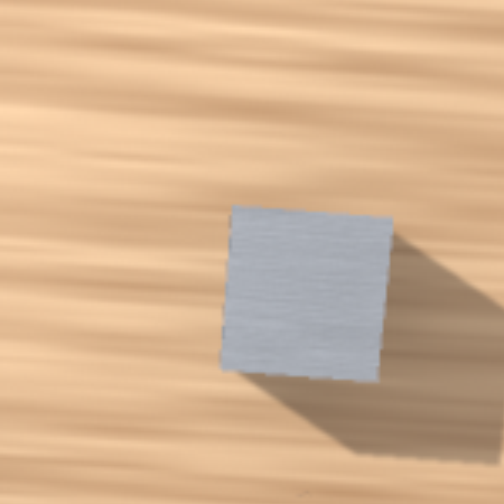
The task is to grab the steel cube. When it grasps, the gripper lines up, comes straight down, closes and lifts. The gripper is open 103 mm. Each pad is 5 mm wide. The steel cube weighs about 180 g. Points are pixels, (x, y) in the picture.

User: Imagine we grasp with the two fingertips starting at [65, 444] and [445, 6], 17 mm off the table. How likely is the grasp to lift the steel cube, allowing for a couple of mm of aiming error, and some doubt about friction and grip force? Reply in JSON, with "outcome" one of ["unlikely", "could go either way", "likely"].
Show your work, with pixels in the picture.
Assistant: Way in: clear.
The fingers overlap it by 11 mm from their tips.
They meet a corner or a slope.
That's too steep for friction to hold.
Answer: {"outcome": "unlikely"}
